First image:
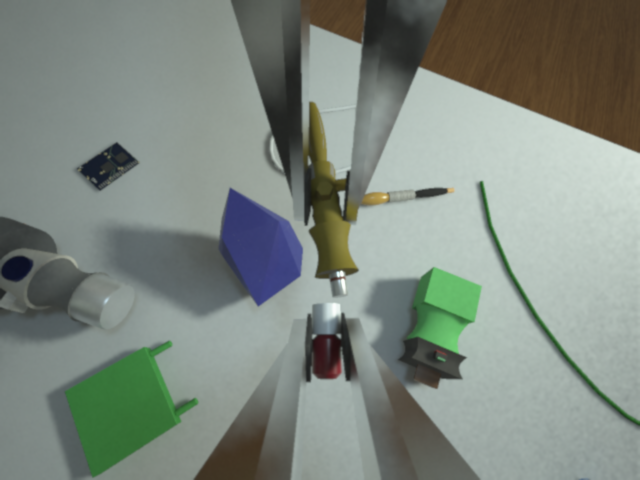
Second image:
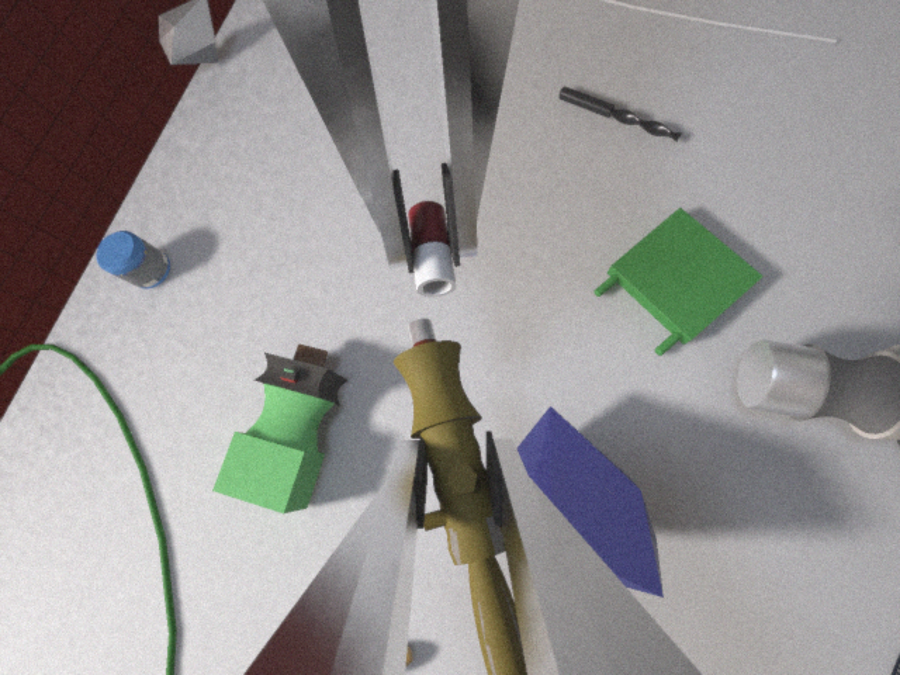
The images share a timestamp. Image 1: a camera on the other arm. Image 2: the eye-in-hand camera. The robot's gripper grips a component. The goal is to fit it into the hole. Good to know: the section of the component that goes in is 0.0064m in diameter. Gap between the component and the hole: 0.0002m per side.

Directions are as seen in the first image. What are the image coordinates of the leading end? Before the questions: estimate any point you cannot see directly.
(340, 296)
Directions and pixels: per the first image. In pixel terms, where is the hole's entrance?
(326, 304)
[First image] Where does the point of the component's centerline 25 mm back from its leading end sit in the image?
(330, 236)
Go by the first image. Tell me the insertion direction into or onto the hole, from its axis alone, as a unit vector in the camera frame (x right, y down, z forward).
[0.01, 0.95, -0.32]
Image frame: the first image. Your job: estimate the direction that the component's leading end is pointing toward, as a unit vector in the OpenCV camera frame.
[0.14, 0.94, -0.31]
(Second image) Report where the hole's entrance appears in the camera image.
(436, 288)
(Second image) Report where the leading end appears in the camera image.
(419, 323)
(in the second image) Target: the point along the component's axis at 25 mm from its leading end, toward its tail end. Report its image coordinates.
(443, 414)
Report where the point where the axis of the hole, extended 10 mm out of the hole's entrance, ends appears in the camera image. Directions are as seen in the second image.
(441, 325)
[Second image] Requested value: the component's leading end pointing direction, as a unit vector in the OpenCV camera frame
[-0.26, -0.90, 0.36]
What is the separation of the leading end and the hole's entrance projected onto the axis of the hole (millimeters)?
4.5
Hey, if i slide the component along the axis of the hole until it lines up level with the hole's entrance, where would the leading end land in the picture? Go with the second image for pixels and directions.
(417, 308)
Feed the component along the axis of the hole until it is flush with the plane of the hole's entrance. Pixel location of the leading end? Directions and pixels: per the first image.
(340, 308)
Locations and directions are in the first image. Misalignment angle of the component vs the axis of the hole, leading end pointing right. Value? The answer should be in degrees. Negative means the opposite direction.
+8
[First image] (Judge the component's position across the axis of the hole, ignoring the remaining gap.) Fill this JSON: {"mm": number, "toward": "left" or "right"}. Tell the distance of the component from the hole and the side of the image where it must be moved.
{"mm": 5.3, "toward": "left"}
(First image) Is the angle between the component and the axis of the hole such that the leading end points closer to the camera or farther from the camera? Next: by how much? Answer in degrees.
0 deg
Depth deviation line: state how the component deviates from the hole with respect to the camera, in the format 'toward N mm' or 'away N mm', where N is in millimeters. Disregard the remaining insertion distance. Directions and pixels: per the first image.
away 10.5 mm
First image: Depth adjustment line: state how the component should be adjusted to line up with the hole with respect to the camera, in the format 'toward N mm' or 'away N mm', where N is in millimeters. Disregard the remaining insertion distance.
toward 10.5 mm
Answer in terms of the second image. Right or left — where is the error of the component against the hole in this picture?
Left
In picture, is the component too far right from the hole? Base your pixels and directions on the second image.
No
